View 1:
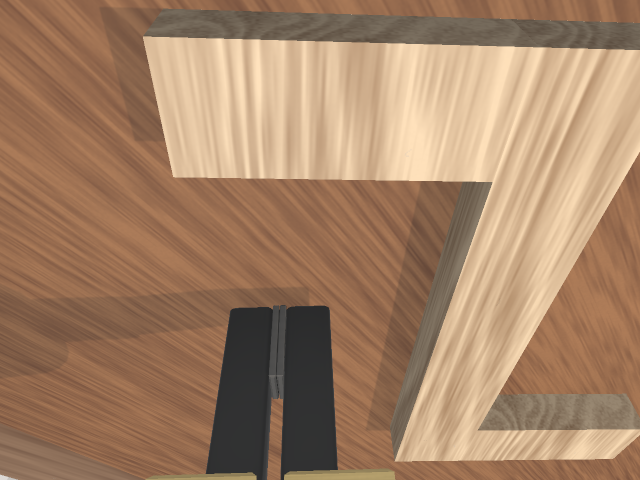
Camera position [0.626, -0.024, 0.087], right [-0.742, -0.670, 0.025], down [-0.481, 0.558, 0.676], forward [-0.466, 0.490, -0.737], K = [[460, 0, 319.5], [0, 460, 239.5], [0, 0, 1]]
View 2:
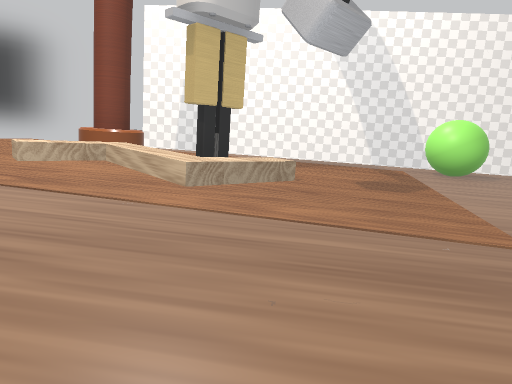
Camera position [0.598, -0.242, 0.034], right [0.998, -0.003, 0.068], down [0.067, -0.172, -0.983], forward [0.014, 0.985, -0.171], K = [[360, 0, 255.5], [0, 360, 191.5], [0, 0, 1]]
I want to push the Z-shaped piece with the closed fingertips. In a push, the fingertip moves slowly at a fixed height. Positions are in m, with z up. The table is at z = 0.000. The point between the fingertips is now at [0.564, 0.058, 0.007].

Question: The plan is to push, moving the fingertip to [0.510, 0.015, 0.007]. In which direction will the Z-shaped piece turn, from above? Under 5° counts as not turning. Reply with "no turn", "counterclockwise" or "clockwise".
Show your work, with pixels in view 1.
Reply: The push goes from [281, 316] to [522, 321].
In view 1, it goes mostly right.
The center of mass is at [475, 321].
The push's line passes through the center of mass.
Pushing right, through the center of mass, slides it with almost no turn.
Answer: no turn
